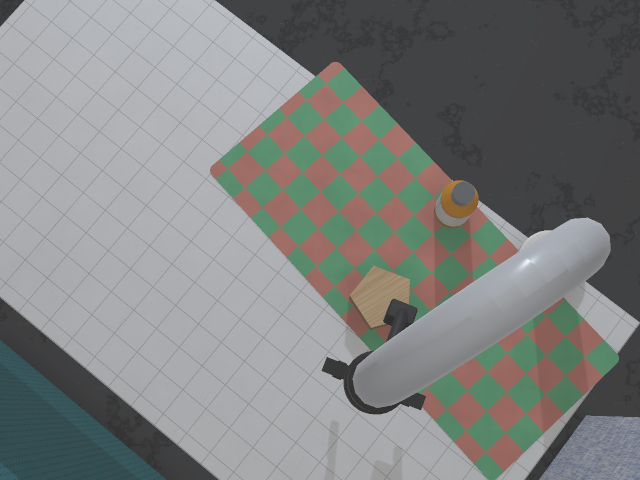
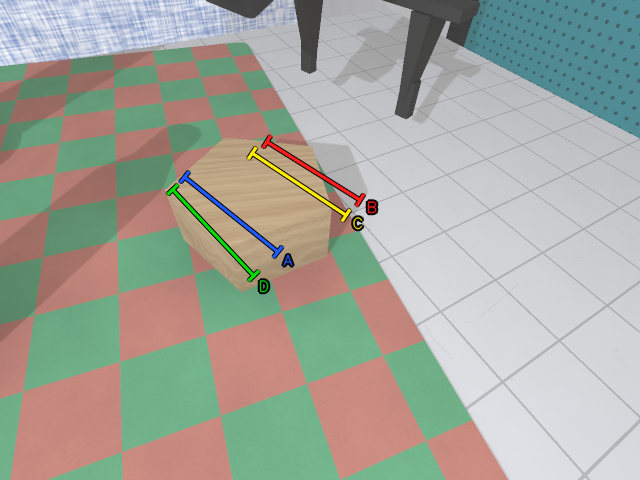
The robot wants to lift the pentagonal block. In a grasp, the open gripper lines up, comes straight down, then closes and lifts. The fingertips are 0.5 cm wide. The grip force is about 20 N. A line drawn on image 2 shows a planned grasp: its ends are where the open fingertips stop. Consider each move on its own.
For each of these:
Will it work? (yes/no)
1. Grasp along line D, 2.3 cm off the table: yes
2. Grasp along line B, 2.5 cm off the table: no
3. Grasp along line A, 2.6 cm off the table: yes
